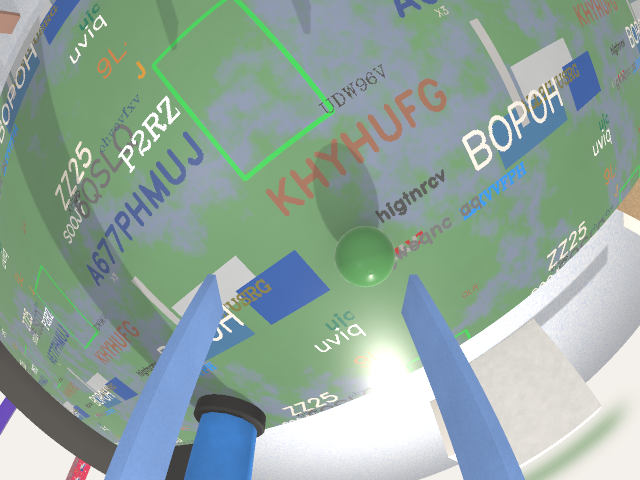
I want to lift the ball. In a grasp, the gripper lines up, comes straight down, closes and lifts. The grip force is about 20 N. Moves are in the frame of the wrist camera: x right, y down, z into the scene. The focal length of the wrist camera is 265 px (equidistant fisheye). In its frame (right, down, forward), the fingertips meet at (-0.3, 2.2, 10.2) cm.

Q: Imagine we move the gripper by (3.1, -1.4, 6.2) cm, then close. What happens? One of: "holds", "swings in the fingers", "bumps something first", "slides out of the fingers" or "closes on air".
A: holds

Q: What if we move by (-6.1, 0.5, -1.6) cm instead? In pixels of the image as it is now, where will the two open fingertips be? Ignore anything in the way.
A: (92, 301) and (244, 319)

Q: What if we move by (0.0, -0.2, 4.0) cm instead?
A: (246, 275) and (382, 275)
